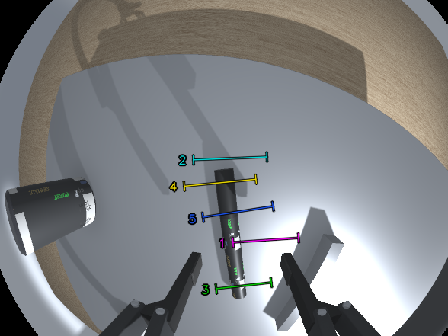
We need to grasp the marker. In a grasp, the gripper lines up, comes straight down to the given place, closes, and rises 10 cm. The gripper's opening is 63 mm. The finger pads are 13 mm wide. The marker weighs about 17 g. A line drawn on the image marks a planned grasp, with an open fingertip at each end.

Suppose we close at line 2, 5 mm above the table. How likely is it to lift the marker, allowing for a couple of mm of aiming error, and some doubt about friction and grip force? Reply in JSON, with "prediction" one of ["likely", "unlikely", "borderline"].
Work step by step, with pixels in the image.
Open fingertips: (193, 159) and (266, 156)
Way in: clear.
Between the pads: nothing. They close 2 mm to the side of it.
Answer: {"prediction": "unlikely"}
